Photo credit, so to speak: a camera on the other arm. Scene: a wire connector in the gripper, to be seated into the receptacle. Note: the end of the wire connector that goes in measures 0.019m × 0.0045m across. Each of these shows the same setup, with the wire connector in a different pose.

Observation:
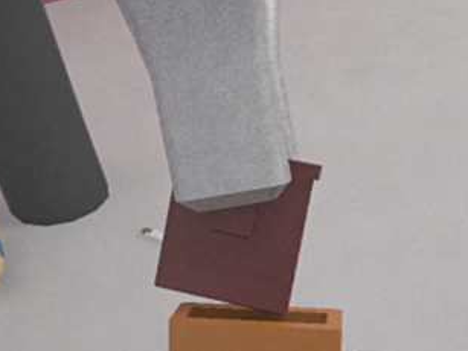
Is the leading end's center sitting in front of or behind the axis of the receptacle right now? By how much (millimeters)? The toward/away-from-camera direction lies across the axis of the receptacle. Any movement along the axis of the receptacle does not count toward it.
2 mm behind

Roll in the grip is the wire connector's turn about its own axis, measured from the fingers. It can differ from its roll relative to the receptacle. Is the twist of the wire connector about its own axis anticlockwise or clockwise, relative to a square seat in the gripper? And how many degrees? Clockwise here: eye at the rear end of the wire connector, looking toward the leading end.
0.5° clockwise

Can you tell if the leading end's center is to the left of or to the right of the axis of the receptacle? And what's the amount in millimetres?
5 mm left
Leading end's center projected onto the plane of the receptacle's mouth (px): (221, 311)
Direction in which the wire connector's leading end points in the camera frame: [-0.19, 0.98, 0.05]

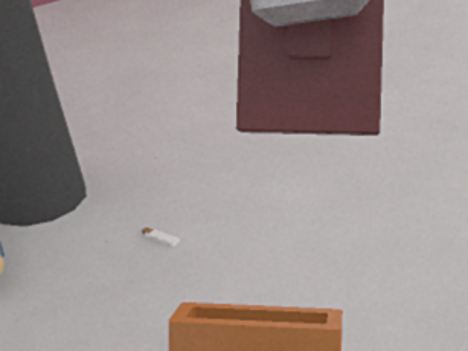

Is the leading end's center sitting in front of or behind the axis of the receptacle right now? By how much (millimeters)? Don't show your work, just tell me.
1 mm in front

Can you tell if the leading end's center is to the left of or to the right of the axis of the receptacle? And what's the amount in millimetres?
7 mm right
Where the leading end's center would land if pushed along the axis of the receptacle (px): (305, 318)
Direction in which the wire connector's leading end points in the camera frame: [-0.03, 1.00, -0.02]

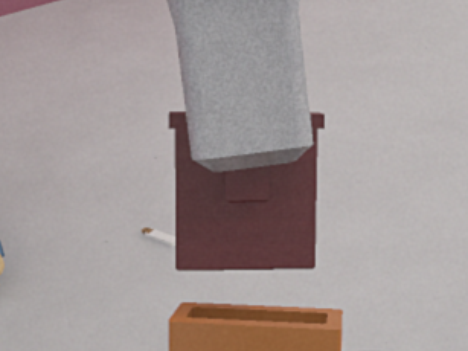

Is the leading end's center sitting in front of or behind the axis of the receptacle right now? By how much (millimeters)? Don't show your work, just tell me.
0 mm

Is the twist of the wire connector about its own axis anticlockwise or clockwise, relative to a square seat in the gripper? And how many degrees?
0.0°

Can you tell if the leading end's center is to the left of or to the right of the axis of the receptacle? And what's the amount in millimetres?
2 mm left
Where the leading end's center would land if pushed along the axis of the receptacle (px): (244, 316)
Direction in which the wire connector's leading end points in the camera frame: [-0.01, 0.99, 0.13]

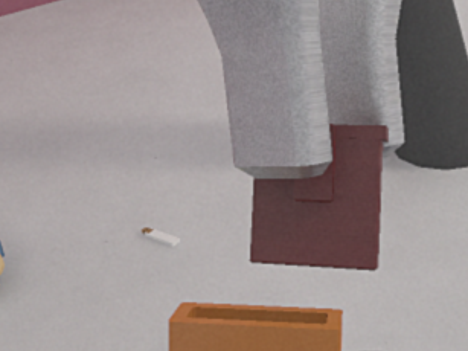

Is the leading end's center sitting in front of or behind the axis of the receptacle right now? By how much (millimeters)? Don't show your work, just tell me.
9 mm behind

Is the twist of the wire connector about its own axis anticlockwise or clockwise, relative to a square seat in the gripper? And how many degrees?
28.7° anticlockwise

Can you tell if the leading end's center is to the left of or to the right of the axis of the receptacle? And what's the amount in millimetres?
8 mm right
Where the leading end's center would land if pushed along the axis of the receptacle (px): (313, 297)
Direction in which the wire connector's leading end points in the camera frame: [-0.05, 1.00, -0.06]

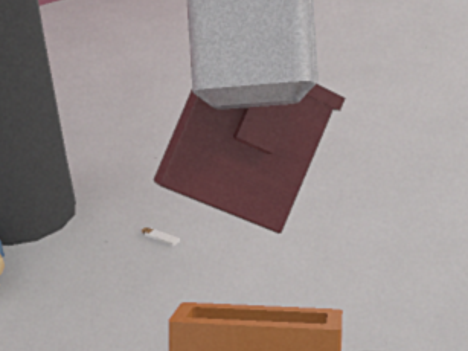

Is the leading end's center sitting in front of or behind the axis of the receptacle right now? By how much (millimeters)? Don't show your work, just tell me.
0 mm

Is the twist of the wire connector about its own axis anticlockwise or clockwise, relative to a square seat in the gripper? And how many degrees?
28.3° anticlockwise

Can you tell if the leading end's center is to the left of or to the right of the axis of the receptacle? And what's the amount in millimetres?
6 mm left
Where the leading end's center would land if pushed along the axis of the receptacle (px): (217, 314)
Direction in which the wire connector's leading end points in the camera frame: [-0.39, 0.92, -0.02]

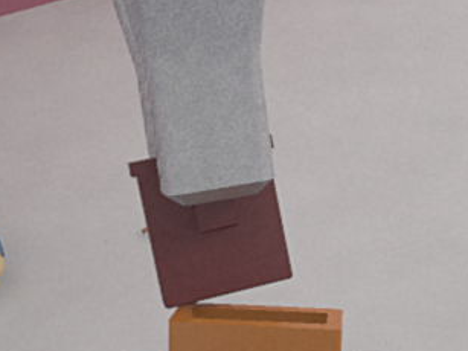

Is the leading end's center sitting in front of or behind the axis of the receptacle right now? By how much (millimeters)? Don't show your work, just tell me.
5 mm behind

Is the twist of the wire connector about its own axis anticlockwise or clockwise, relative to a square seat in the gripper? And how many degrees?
0.5° anticlockwise

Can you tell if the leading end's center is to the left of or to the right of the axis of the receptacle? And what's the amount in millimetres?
4 mm left
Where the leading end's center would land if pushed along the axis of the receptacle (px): (228, 304)
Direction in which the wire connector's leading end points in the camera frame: [0.19, 0.98, 0.08]

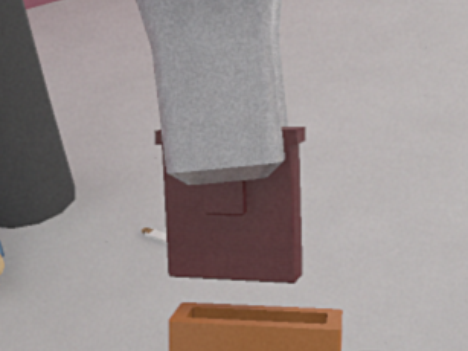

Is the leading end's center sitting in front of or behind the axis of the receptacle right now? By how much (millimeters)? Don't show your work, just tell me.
3 mm behind

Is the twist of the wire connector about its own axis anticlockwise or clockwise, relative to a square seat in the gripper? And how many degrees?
11.4° clockwise

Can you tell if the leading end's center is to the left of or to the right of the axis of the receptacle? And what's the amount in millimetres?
3 mm left
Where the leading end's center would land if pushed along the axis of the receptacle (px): (234, 308)
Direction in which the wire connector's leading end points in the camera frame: [0.03, 0.99, 0.13]

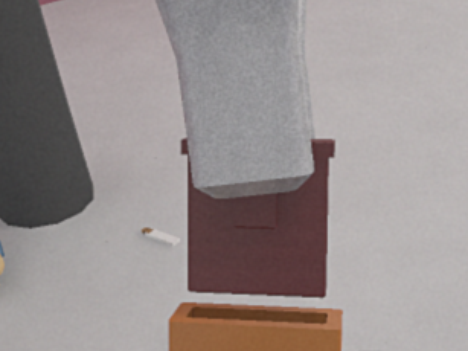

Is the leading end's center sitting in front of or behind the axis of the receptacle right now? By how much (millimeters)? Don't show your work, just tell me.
0 mm

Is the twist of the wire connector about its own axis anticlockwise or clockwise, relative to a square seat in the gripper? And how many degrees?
0.0°

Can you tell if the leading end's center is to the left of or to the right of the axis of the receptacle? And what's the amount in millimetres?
0 mm
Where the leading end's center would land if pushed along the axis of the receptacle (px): (257, 315)
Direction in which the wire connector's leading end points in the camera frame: [-0.01, 0.99, 0.12]
